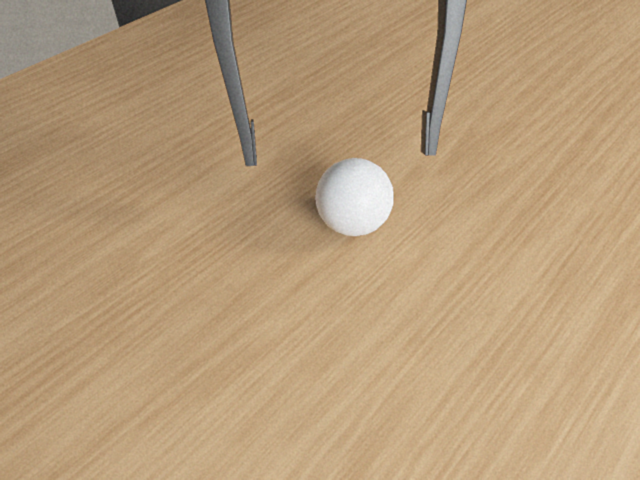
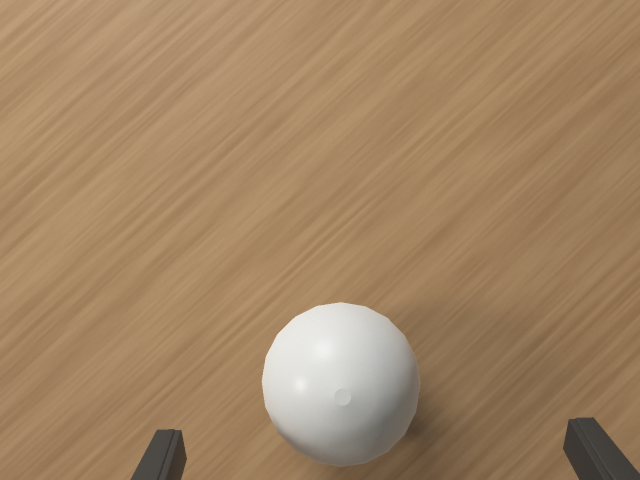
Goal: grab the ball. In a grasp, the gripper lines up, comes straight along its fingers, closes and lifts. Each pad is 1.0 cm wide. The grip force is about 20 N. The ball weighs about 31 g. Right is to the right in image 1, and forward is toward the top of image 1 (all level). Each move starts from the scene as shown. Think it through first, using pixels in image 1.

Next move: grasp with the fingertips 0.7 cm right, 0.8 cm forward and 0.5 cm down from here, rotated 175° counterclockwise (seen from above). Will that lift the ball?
Open fingertips: (270, 155) and (432, 156)
Their height above the table: 3.9 cm
Way in: clear.
The fingers overlap it by 0.8 cm from their tips.
They meet a corner or a slope.
That's too steep for friction to hold.
Answer: No

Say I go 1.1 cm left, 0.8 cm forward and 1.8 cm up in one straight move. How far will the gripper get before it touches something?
Path of the gripper's tip: (341, 158) to (322, 124)
Height above the table: 4.4 cm to 6.2 cm
Nothing is in the way.
Answer: All the way
